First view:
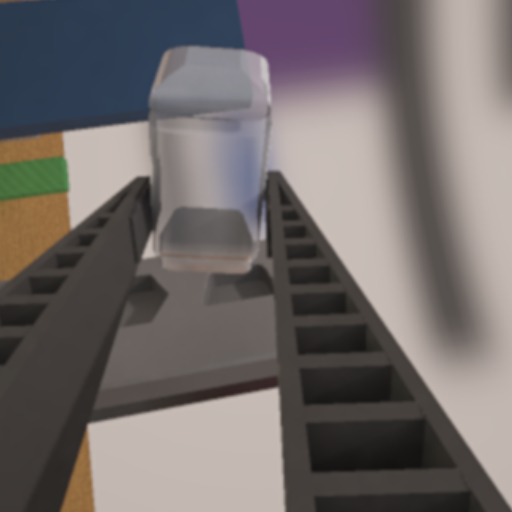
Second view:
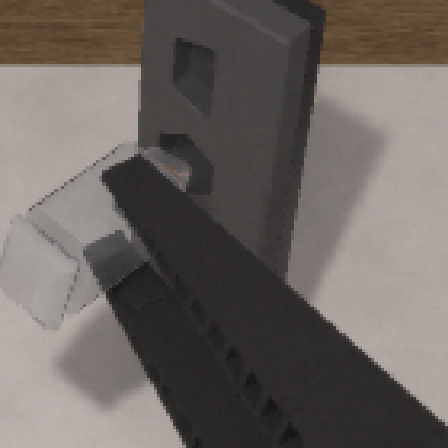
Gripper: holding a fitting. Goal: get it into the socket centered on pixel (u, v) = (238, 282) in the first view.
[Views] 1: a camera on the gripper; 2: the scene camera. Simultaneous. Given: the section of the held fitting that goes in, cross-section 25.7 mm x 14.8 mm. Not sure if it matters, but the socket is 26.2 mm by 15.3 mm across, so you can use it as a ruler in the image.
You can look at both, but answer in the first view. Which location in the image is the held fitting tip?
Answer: [206, 254]

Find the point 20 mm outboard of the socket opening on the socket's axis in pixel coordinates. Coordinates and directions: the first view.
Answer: [234, 241]

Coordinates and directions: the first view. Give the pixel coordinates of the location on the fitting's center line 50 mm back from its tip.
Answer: [212, 105]

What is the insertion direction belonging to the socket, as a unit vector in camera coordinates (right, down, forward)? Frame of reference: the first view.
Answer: [0.04, 0.81, 0.58]

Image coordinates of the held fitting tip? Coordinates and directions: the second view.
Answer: [164, 181]

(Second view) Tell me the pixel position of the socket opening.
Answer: [192, 74]

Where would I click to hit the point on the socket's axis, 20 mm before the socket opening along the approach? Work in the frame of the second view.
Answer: [149, 111]

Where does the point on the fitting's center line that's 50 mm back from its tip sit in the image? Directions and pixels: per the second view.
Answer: [50, 263]

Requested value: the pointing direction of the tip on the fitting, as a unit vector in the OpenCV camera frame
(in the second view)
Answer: [0.67, -0.56, 0.50]

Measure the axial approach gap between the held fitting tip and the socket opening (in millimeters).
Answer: 31.0 mm

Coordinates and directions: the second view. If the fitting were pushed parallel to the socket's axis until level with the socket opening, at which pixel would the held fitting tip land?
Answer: [230, 123]

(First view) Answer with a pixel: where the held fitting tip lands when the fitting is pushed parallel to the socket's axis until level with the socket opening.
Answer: [215, 322]

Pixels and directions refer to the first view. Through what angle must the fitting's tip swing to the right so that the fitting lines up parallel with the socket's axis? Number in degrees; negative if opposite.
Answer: 7

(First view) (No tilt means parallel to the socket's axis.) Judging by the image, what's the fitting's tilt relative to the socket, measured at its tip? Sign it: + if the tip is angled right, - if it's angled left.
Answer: -7°

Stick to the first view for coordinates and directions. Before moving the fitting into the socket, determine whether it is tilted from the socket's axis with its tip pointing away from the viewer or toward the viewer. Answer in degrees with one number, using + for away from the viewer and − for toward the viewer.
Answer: -1

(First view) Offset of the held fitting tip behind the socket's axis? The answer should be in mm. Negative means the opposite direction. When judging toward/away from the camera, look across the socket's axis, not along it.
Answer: -15.7

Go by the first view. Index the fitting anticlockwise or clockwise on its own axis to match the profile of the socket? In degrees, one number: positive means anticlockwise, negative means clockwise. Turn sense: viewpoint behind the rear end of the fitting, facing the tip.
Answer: 9

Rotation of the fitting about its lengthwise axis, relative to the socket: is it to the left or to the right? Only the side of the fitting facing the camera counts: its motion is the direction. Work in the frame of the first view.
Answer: Left

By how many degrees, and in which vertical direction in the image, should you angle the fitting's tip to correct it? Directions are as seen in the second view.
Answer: 4° up

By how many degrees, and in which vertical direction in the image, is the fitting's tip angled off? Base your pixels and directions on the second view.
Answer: 4° down
